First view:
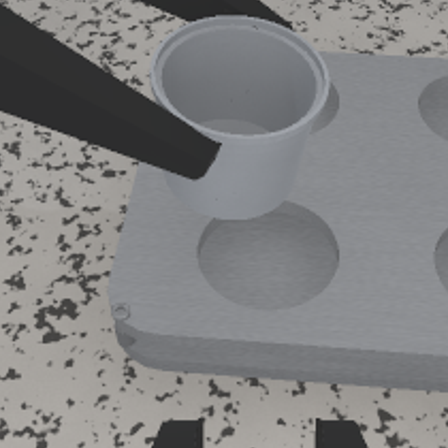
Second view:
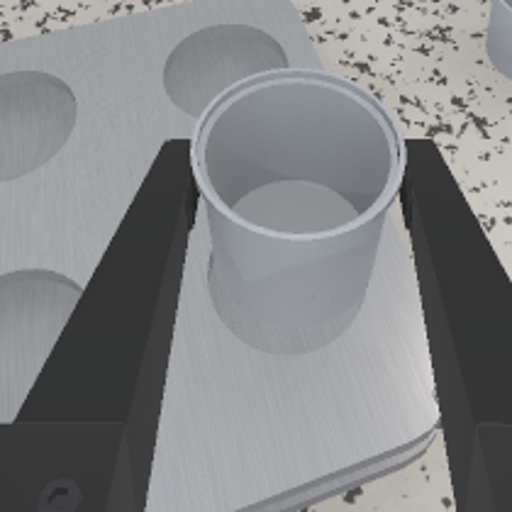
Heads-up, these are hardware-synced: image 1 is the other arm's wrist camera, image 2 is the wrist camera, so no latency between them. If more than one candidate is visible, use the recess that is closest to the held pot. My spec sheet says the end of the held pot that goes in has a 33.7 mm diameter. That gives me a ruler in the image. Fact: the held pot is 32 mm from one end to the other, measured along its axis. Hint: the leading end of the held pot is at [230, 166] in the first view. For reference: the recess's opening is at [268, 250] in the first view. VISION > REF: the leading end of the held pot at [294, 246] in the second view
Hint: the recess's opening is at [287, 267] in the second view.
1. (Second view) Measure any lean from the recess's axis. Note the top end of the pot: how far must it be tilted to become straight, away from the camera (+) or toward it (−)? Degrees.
-6°

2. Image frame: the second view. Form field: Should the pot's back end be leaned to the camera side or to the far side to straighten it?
The back end should be leaned 6° to the camera side.

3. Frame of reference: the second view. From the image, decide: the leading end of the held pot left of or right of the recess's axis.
Right

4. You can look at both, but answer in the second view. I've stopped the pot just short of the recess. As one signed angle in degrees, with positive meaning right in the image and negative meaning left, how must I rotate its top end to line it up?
-2°

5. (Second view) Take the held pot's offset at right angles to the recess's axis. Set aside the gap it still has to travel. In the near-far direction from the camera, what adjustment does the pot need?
Move it farther from the camera.

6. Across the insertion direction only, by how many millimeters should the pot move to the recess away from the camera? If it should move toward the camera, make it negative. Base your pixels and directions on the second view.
+11 mm
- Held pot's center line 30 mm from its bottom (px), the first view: [239, 78]
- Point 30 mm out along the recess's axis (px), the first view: [271, 176]
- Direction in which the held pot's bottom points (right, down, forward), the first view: [-0.10, 0.63, 0.77]
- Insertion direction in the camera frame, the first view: [-0.01, 0.68, 0.73]
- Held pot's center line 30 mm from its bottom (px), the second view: [298, 149]
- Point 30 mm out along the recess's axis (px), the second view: [286, 202]
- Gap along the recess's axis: 31 mm
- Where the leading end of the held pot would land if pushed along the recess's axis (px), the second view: [294, 311]
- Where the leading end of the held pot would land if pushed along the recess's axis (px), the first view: [231, 244]

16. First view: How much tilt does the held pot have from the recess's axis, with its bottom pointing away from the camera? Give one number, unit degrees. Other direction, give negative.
4

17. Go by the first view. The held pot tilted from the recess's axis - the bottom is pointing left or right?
Left

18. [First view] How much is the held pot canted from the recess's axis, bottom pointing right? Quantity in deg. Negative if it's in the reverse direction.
-5
